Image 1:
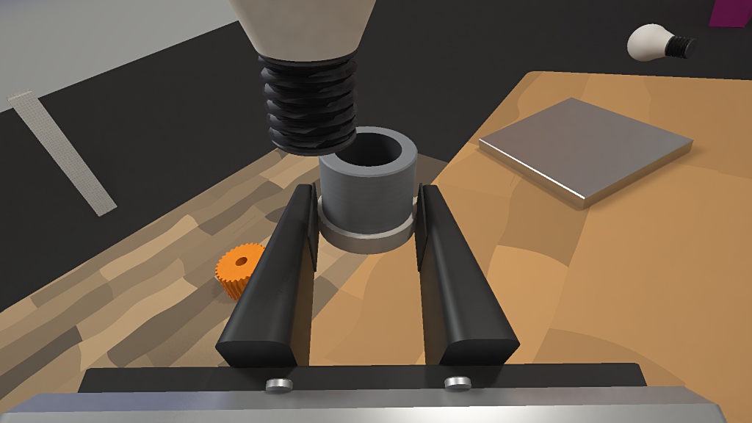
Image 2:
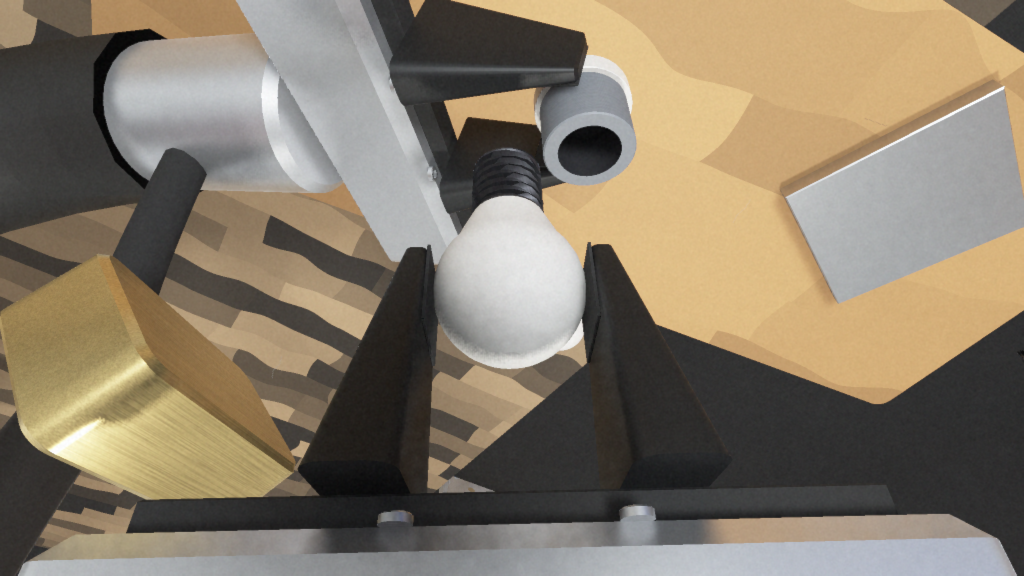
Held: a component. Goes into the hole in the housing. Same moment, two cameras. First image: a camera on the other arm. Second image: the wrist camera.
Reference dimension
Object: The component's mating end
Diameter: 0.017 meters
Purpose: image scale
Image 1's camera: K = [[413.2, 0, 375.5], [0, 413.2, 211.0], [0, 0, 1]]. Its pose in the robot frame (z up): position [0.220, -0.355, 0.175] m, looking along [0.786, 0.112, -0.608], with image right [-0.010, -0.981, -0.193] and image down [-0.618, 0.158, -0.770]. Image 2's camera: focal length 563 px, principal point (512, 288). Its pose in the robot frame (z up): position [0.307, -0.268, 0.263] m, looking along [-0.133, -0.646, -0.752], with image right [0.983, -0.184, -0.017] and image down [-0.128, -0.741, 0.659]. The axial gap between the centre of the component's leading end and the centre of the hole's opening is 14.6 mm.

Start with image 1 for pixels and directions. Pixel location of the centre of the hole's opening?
(368, 148)
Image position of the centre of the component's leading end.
(314, 135)
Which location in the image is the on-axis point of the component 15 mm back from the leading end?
(307, 56)
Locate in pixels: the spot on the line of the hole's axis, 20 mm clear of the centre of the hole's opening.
(368, 70)
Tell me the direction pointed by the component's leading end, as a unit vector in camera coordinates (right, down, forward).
[-0.02, 0.79, 0.62]
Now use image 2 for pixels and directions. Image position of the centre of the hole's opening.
(589, 152)
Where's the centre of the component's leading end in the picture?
(506, 172)
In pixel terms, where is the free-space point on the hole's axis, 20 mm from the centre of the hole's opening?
(598, 204)
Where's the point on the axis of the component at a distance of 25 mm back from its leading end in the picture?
(508, 249)
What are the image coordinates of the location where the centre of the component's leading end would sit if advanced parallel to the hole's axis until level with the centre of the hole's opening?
(505, 134)
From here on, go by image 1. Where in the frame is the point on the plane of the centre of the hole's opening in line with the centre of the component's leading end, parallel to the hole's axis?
(318, 197)
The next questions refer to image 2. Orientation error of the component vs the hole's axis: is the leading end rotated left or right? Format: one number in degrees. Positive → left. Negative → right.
0.0
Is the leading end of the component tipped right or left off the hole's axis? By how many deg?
0.0°
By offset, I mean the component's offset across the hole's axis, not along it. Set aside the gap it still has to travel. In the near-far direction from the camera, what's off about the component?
It's too near the camera.
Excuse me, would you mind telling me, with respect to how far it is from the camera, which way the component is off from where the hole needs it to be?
Too near the camera
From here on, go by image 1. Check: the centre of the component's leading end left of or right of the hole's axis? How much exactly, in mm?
Left, 11.7 mm
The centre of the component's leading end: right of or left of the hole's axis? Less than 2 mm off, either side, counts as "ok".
Left
